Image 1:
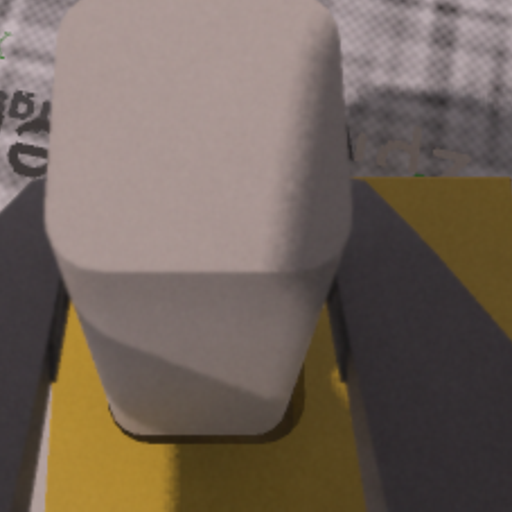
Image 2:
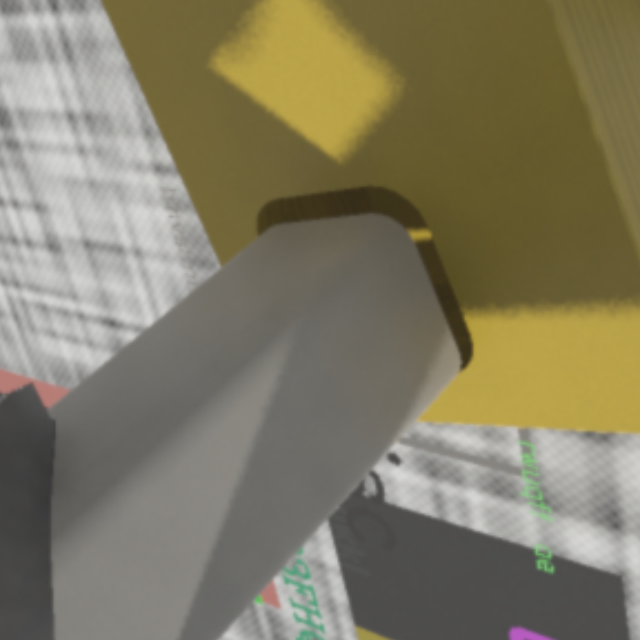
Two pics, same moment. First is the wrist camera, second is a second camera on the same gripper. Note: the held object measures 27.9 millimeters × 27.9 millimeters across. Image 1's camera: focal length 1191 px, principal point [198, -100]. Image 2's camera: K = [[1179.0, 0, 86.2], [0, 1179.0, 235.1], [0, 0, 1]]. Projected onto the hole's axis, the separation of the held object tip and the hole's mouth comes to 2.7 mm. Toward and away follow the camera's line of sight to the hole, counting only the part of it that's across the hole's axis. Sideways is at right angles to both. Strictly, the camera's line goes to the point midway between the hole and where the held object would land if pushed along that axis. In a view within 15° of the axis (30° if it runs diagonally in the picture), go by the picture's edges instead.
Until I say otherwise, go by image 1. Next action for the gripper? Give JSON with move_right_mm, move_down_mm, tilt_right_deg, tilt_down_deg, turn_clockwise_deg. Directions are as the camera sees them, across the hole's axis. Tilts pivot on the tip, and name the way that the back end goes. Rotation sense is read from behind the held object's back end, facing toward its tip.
{"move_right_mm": 1.2, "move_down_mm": -0.9, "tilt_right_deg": 0, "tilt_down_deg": 0, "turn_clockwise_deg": 0}
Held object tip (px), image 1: [198, 340]
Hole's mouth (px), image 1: [206, 338]
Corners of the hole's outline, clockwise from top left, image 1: [113, 241], [298, 241], [307, 443], [105, 443]
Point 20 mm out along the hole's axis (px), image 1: [206, 308]
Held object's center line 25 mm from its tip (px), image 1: [198, 301]
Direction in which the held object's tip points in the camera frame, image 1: [0.00, 0.53, 0.85]
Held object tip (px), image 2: [357, 301]
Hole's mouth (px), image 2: [359, 285]
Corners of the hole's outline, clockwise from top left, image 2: [243, 203], [409, 180], [487, 376], [317, 373]
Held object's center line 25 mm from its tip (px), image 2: [258, 395]
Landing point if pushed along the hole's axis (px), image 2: [367, 292]
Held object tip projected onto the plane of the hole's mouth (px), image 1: [198, 344]
